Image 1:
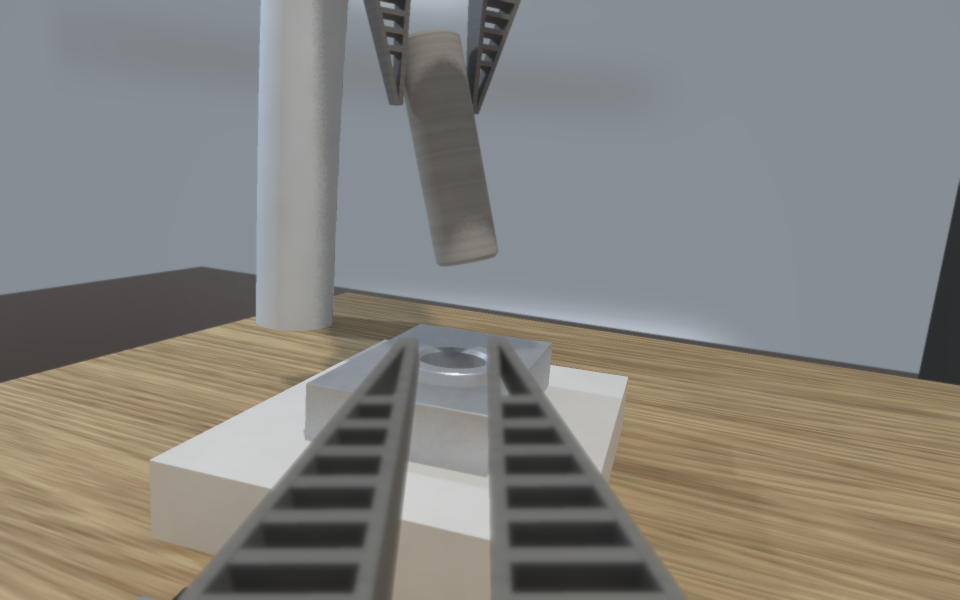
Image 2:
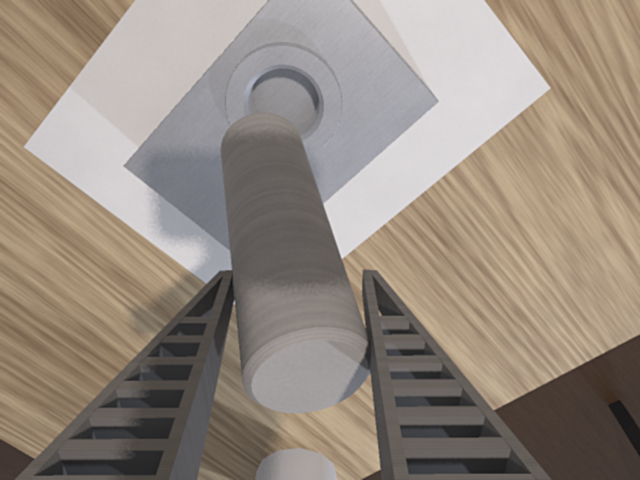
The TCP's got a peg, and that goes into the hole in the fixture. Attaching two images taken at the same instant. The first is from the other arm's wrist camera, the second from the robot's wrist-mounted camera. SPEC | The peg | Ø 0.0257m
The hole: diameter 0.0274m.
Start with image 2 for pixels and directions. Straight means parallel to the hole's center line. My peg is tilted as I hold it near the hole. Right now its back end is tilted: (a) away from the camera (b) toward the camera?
a
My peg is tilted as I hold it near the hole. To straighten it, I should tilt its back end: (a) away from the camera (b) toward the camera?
b
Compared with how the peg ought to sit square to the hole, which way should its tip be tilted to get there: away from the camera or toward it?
Away from the camera
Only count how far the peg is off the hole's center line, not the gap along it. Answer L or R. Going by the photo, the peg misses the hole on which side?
L
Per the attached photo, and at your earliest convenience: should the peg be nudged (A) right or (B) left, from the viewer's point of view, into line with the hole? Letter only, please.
A
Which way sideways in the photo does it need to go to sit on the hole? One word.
right
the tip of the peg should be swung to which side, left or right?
right
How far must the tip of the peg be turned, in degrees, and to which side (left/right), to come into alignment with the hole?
13 degrees, right
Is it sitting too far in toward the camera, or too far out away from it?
Too far out away from it
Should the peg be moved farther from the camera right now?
No
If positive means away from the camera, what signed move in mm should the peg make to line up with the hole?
-3.3 mm
